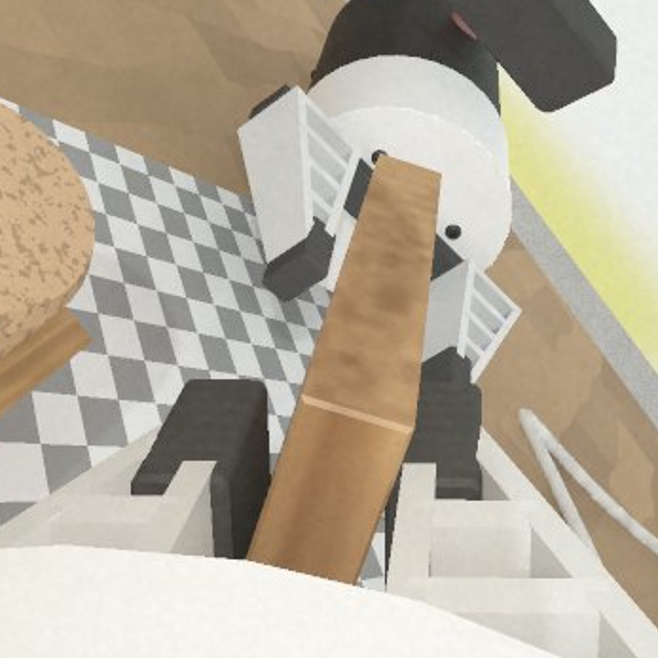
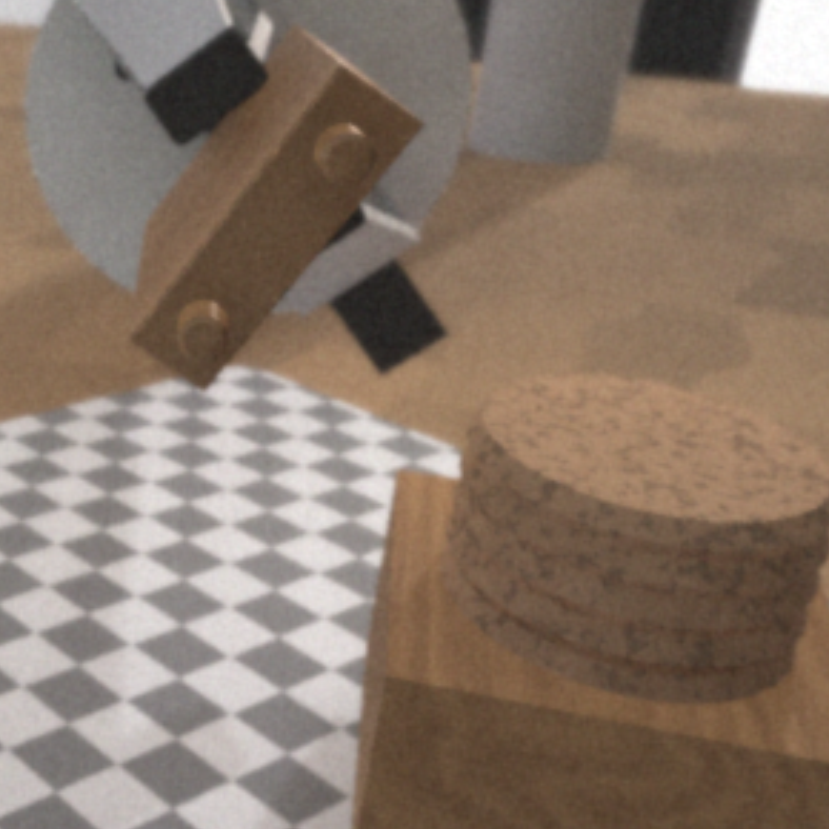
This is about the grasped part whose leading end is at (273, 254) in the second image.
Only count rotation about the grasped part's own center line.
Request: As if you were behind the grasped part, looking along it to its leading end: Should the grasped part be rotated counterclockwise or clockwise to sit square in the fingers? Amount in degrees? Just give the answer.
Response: counterclockwise, 18°

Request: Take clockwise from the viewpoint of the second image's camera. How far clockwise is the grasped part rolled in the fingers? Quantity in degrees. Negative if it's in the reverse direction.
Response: -18

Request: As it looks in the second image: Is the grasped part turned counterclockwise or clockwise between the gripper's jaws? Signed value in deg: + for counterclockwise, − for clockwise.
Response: 18

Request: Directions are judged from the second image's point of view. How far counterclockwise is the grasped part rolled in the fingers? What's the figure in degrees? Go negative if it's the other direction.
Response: 18
